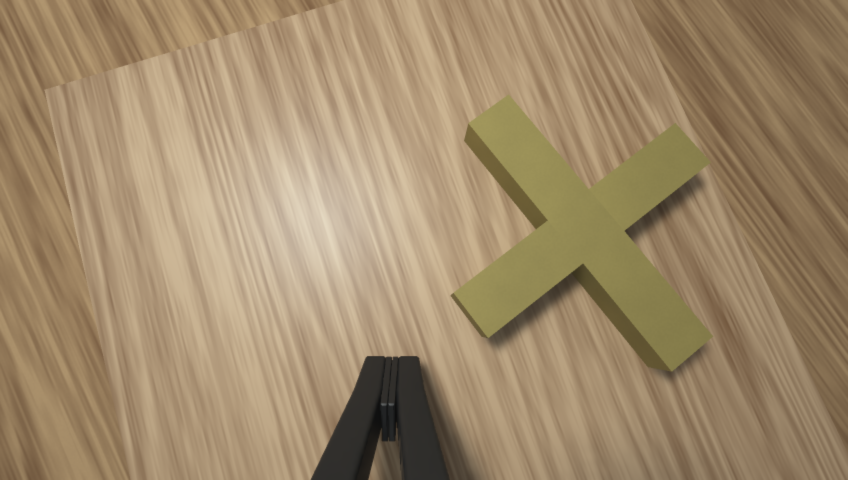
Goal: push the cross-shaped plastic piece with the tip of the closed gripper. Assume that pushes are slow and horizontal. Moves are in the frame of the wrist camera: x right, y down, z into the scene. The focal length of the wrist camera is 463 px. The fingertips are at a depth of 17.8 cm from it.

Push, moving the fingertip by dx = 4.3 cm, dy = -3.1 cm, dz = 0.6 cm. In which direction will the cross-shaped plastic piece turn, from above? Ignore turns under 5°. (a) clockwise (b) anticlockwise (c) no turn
c

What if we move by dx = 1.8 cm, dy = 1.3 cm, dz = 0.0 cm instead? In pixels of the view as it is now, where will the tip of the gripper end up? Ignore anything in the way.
(439, 406)

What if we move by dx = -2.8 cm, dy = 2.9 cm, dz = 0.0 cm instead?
(320, 447)
